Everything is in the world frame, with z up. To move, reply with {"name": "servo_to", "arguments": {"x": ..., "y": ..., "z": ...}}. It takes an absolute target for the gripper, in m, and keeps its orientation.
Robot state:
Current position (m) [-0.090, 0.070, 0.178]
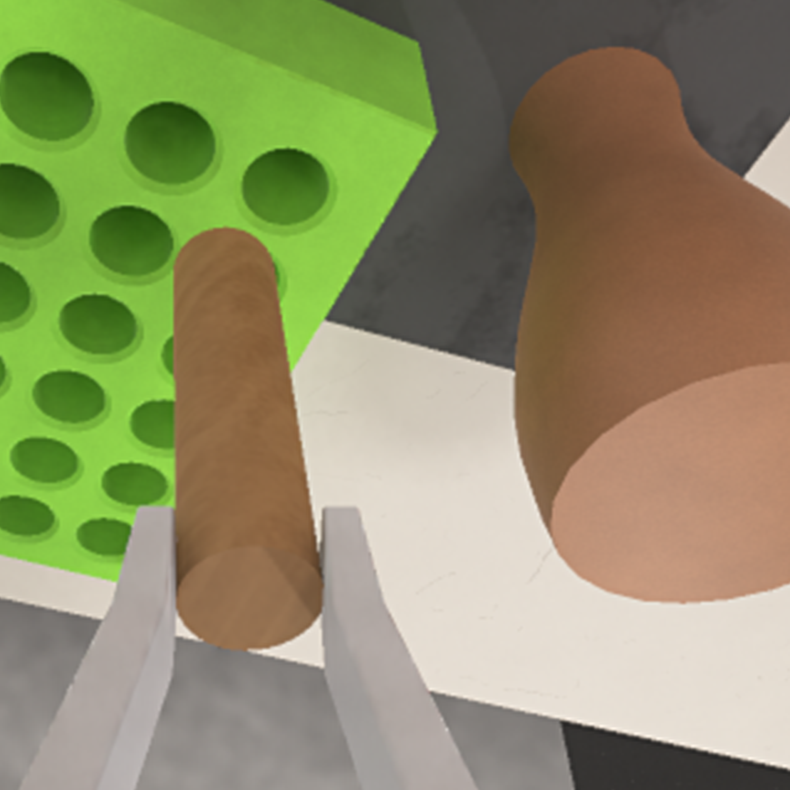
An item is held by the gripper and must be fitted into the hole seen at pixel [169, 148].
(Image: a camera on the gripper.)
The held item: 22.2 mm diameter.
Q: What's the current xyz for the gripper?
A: [-0.090, 0.070, 0.178]
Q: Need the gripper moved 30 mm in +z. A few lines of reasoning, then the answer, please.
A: Now at [-0.090, 0.070, 0.178]
Move by [0.000, 0.000, 0.030]
x: -0.090 + 0.000 = -0.090
y: 0.070 + 0.000 = 0.070
z: 0.178 + 0.030 = 0.208
=> {"name": "servo_to", "arguments": {"x": -0.090, "y": 0.070, "z": 0.208}}
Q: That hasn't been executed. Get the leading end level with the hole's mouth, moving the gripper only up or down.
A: {"name": "servo_to", "arguments": {"x": -0.090, "y": 0.070, "z": 0.133}}
